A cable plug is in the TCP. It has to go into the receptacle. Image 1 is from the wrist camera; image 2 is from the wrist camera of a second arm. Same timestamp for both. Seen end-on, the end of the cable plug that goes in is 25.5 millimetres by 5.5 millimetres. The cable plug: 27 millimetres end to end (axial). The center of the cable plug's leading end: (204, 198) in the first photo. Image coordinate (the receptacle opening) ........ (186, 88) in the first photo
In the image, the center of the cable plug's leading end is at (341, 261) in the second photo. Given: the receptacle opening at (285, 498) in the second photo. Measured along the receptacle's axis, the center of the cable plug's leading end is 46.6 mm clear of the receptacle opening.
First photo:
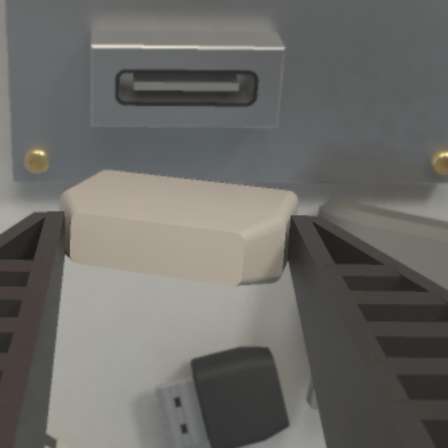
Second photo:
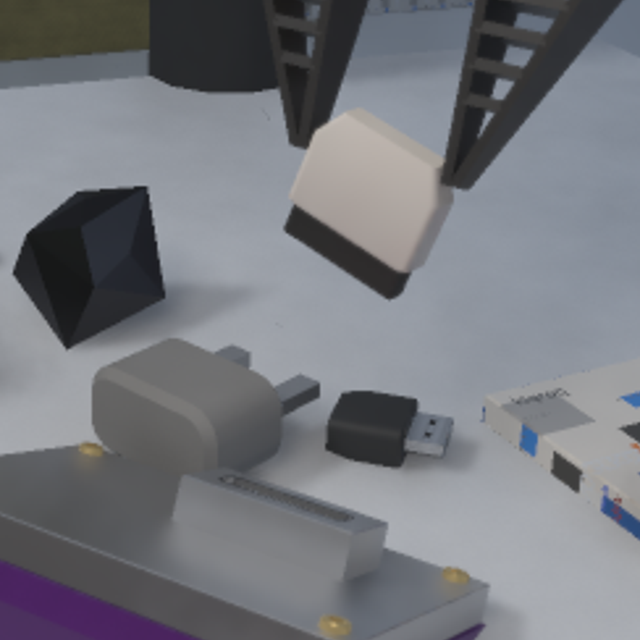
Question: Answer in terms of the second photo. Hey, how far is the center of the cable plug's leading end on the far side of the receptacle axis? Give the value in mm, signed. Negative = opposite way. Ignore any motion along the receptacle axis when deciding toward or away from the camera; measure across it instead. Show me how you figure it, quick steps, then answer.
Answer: The second photo: leading end at (341, 261), receptacle at (285, 498)
The first photo: leading end at (204, 198), receptacle at (186, 88)
Let g be the gap along the axis, d the offset away from the second photo's camera, and s the offset to the right in the second photo
s ≈ 0.4 mm
In the second photo it looks 45.0 mm out along the axis: 0.98 g + 0.22 d = 45.0
In the first photo it looks 16.0 mm out along the axis: 0.38 g + 0.91 d + 0.17 s = 16.0
Solving: g = 46.3 mm, d = -1.8 mm
Final answer: -1.8
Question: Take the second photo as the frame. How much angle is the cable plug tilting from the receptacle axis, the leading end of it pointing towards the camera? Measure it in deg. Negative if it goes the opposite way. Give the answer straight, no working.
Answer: -22
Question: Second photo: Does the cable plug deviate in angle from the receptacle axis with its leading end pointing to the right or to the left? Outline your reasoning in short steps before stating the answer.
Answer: Leading end at (341, 261)
20 mm back along its center line: (381, 170)
If it were straight, that would be at (365, 156)
The difference has a component of 19.0 px to the right
At about 5.47 px/mm, that's 19.0 / 5.47 = 3.5 mm
Its back end leans asin(3.5 / 20) = 10° that way, so its leading end points to the left
Final answer: Left
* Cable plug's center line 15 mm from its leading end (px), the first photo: (179, 223)
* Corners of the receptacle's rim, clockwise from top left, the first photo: (119, 73), (254, 74), (252, 102), (119, 101)
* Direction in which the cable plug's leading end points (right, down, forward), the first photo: [0.26, -0.13, 0.96]
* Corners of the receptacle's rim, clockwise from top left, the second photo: (219, 479), (234, 477), (352, 516), (339, 520)
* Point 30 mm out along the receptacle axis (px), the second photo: (320, 345)
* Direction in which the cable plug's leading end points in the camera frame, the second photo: [-0.34, 0.82, 0.47]
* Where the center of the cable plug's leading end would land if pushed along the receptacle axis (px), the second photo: (287, 501)
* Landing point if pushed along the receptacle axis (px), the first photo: (180, 79)
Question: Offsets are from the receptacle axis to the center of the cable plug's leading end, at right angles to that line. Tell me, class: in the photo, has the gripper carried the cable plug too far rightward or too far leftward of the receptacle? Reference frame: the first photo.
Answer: It has carried it too far leftward.
